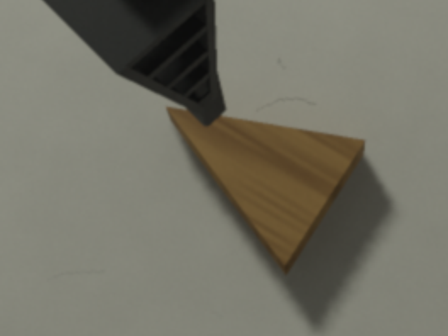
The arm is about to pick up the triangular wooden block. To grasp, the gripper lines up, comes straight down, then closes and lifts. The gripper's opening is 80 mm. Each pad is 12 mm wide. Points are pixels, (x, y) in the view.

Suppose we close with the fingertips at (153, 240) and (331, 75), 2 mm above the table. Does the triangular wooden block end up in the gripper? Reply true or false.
true
